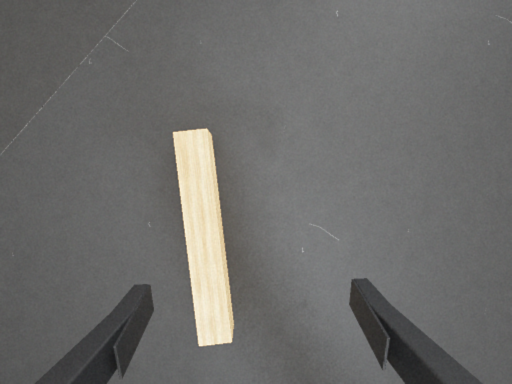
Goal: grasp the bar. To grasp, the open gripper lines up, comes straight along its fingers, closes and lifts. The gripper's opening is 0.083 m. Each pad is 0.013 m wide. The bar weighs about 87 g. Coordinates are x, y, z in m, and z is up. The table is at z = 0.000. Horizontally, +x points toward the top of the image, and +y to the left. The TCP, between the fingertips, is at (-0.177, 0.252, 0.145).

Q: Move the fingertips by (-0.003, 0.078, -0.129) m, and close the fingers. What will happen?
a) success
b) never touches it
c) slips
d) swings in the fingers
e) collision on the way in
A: e

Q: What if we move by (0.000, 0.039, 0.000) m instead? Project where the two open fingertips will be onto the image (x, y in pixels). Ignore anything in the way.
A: (56, 298) and (257, 292)

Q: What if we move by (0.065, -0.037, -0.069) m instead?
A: (243, 156) and (368, 154)

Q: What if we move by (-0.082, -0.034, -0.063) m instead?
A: (240, 381) and (366, 376)

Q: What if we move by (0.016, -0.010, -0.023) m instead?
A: (188, 247) and (353, 243)
